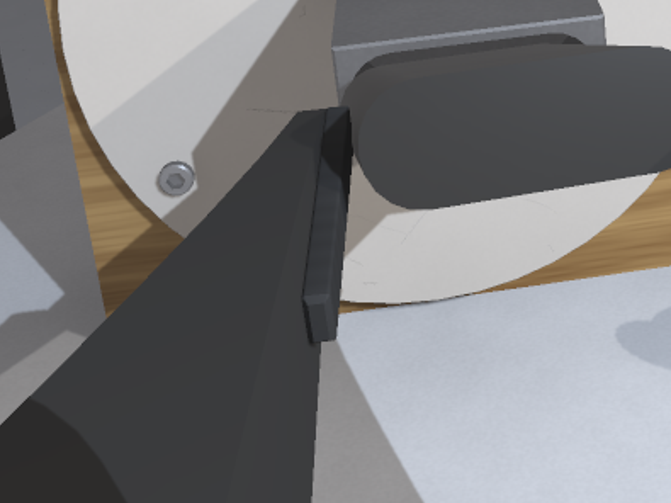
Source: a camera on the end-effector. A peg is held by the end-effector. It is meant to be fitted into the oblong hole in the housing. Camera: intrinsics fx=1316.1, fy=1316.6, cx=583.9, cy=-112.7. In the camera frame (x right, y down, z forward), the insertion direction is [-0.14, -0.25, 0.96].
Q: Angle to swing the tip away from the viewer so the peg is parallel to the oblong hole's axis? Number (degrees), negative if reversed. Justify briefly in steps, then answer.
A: Tip at [467, 99]
50 mm back along its center line: [537, 125]
If it were straight, that would be at [498, 326]
The difference has a component of 172.4 px toward the viewer
At about 10.01 px/mm, that's 172.4 / 10.01 = 17.2 mm
Its rear end leans asin(17.2 / 50) = 20° that way, so its tip points away from the viewer
Answer: -20
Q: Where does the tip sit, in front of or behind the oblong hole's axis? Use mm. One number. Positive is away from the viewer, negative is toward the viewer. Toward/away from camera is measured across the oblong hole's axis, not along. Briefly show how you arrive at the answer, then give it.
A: Tip at [467, 99], oblong hole at [474, 85]
Gap along the axis ≈ 4.7 mm
Pushed straight in, it lands at [465, 84]
Its miss has a component of 1.9 px toward the viewer
Scale that way ≈ 7.14 px/mm
Offset = 1.9 / 7.14 = 0.3 mm
Answer: -0.3
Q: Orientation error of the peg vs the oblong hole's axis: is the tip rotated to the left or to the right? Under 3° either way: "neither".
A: Left
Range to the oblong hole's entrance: 17.3 cm
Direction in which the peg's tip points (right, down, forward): [-0.21, 0.11, 0.97]
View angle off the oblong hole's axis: 23°
